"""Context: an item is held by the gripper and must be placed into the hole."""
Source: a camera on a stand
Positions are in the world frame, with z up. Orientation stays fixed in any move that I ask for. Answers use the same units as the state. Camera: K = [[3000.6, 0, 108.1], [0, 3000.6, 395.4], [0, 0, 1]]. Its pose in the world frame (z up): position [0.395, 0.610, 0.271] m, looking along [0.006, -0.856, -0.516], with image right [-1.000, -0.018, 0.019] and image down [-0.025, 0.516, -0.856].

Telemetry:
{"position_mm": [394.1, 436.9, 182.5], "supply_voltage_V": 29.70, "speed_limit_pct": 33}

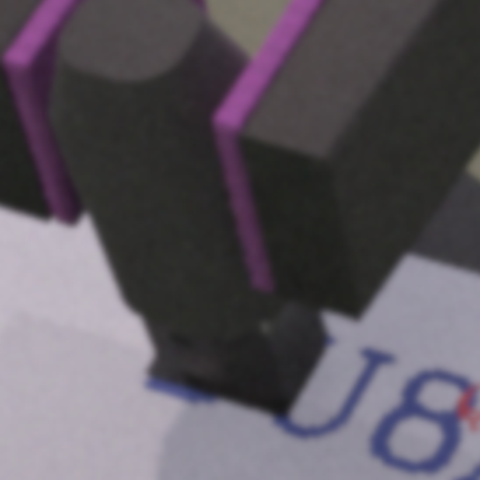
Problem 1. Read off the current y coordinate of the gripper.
436.9 mm
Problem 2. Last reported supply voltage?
29.70 V
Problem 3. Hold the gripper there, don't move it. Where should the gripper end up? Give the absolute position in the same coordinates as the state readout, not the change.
[394.1, 436.9, 182.5]
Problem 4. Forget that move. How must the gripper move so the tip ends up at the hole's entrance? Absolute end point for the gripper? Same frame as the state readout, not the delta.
[394.6, 435.8, 181.1]
